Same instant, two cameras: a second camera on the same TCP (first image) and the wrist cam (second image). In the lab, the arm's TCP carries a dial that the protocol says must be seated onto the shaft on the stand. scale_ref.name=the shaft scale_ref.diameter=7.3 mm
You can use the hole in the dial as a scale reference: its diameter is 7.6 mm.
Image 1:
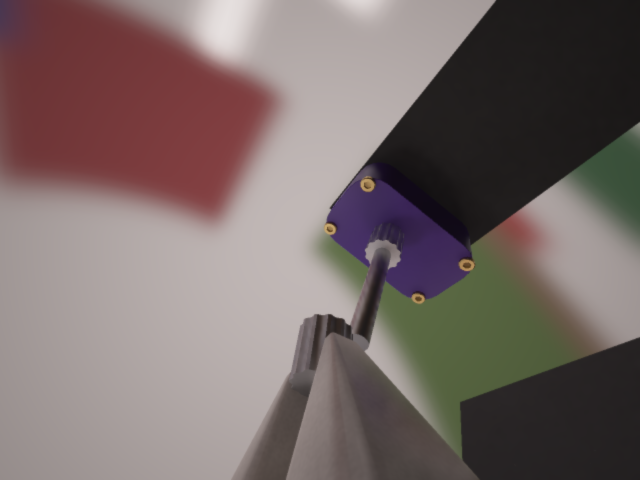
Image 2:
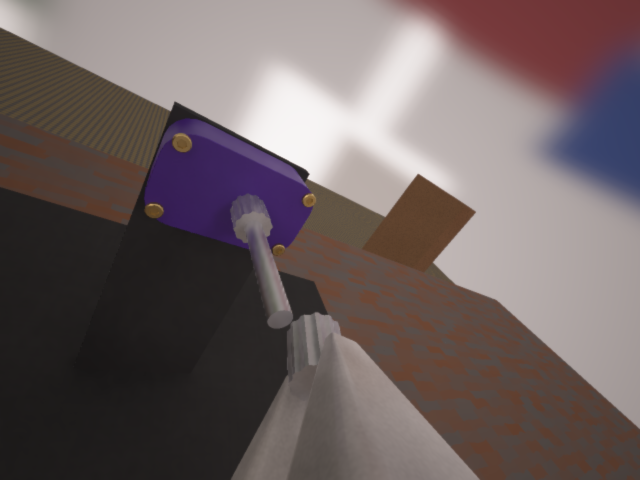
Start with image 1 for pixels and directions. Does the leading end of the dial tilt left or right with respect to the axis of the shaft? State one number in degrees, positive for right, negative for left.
-13

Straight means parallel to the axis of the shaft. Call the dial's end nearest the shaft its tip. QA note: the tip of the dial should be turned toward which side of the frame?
Right

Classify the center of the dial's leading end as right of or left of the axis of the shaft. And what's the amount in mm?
left, 9.5 mm

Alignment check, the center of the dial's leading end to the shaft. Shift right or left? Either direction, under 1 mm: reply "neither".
right

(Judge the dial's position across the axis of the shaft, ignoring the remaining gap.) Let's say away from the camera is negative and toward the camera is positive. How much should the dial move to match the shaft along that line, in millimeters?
-3.8 mm

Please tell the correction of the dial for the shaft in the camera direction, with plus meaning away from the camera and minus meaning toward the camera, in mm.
+3.8 mm
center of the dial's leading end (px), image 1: [326, 330]
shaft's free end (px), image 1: [356, 342]
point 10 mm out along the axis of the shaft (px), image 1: [348, 371]
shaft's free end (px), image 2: [280, 319]
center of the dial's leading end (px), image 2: [313, 332]
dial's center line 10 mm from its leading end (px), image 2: [317, 361]
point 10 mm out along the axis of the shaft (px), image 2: [289, 349]
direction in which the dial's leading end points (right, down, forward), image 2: [-0.12, -0.50, 0.86]
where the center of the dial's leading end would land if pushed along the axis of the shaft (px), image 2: [310, 323]
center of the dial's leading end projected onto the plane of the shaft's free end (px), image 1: [329, 322]

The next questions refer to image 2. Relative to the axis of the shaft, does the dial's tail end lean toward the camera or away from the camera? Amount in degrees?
toward, 8 deg

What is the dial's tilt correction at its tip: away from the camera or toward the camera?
The tip needs 8° toward the camera.
